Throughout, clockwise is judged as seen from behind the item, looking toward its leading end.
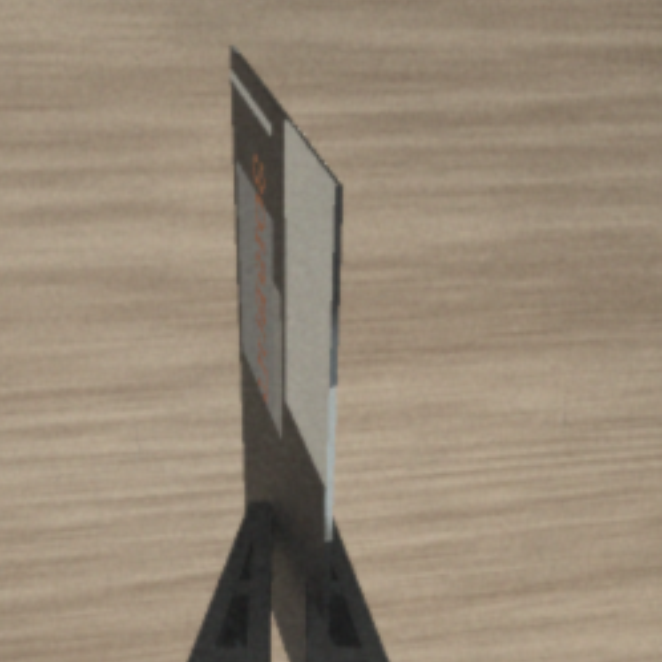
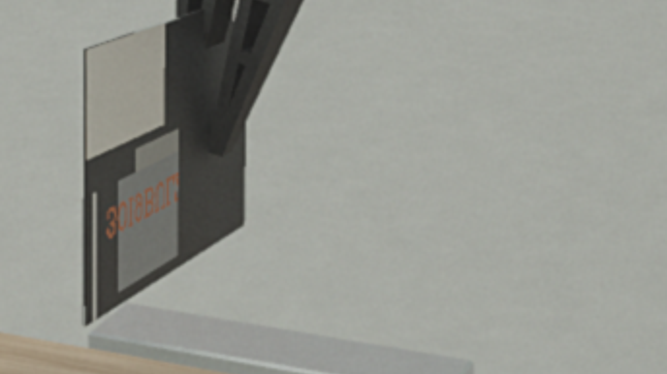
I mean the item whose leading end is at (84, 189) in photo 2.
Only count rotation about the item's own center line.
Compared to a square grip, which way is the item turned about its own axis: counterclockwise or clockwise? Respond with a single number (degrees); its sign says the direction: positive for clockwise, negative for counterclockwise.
13.6

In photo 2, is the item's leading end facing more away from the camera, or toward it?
toward

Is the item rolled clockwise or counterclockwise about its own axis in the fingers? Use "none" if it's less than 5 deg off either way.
clockwise
